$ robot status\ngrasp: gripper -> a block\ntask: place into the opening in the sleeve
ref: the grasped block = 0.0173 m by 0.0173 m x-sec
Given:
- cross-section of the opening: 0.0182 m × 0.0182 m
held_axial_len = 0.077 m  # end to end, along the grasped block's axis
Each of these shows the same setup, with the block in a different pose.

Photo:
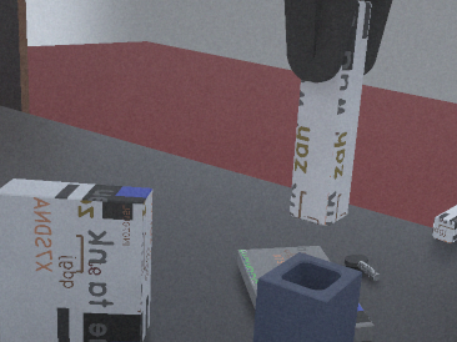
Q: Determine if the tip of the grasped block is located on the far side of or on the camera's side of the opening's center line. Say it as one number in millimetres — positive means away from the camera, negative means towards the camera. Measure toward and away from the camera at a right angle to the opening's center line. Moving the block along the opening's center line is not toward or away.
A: 0

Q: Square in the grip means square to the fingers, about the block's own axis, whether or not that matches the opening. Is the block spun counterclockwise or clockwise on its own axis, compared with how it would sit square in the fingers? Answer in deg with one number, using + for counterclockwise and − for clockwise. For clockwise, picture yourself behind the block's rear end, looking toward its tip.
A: 5

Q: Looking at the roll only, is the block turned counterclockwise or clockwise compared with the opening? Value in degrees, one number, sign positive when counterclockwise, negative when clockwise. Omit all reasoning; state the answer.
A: 0

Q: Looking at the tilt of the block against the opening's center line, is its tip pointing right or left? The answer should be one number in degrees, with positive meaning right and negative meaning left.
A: 0
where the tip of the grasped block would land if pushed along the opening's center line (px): [312, 274]

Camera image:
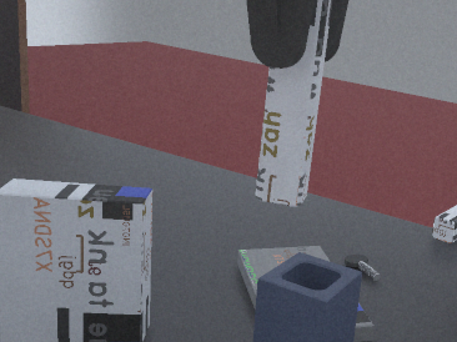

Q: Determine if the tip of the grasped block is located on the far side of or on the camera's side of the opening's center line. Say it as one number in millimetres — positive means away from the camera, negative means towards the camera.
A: 10

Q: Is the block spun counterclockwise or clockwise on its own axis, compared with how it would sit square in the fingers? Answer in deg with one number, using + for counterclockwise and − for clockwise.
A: 20

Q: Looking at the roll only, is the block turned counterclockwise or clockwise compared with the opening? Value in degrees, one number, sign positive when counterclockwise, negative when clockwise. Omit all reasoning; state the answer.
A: 20

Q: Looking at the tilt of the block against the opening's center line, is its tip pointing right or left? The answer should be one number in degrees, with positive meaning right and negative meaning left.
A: -2
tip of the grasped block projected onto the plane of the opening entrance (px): [276, 259]

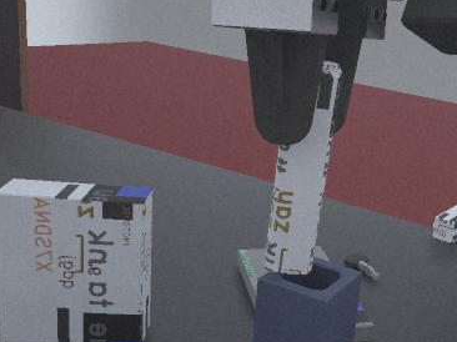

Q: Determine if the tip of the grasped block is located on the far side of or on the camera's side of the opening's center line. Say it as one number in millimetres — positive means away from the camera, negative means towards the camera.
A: 5

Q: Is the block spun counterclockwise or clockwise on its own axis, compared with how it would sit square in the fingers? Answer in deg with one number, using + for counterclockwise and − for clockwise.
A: 31

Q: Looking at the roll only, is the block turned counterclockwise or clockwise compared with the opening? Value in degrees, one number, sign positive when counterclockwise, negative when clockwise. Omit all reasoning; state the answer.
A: 32

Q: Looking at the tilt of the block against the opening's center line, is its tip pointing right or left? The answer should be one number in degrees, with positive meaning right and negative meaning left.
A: -3
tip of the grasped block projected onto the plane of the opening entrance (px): [287, 266]

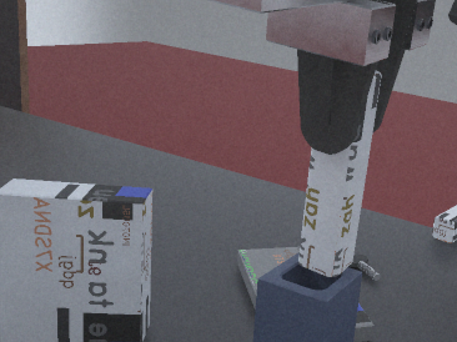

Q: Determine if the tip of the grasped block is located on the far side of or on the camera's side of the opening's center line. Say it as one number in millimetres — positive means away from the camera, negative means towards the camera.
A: 8

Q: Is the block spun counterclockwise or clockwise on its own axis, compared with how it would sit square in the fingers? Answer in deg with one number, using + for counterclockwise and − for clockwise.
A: 0

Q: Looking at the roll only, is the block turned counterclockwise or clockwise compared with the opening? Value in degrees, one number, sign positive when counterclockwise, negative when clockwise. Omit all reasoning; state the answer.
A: 0

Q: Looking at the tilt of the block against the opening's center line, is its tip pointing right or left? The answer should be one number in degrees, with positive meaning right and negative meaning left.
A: -1
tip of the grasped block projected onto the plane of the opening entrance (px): [325, 265]

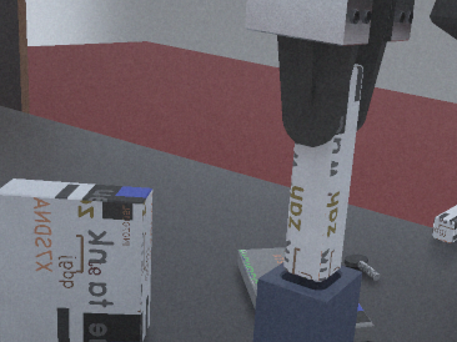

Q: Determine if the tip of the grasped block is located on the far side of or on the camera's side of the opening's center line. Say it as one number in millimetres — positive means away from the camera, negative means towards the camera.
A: 0

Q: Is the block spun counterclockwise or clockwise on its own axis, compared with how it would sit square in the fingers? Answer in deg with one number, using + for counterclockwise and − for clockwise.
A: 0

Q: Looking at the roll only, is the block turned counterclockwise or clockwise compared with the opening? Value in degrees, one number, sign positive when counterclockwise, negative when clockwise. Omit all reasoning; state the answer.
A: 0

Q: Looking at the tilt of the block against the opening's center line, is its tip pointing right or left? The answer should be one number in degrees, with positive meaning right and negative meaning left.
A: 0
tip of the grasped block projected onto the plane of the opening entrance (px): [311, 274]

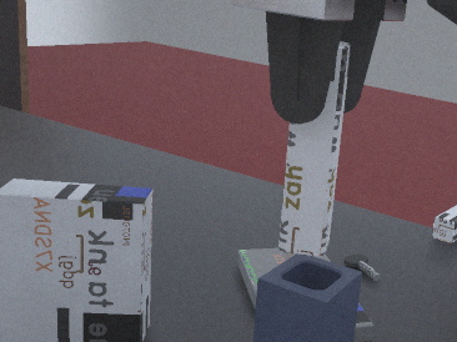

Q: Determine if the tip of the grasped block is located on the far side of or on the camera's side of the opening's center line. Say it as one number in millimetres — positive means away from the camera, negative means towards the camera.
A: 5

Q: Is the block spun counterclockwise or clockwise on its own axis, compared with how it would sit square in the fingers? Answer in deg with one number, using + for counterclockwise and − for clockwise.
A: 24

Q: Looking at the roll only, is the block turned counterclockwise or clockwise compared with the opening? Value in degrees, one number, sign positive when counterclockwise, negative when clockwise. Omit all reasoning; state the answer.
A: 20

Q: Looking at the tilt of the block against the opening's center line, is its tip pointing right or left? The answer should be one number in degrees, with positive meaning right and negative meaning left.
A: 0
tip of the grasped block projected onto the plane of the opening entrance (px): [302, 267]

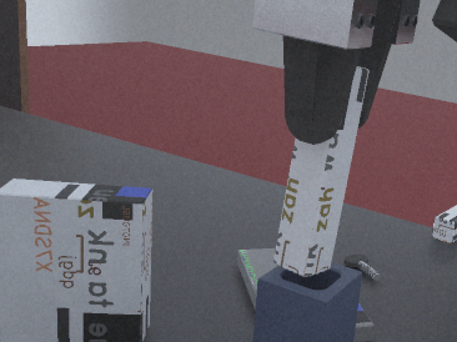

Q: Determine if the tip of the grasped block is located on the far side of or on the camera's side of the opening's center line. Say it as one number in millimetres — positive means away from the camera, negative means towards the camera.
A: 2

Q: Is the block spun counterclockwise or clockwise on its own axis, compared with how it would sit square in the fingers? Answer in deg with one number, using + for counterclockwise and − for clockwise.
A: -8

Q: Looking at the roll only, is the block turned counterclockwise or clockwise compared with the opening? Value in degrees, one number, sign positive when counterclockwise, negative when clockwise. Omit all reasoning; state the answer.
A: -7

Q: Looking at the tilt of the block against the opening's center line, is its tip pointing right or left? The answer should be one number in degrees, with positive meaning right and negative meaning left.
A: -5
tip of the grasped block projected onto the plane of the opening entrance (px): [301, 270]
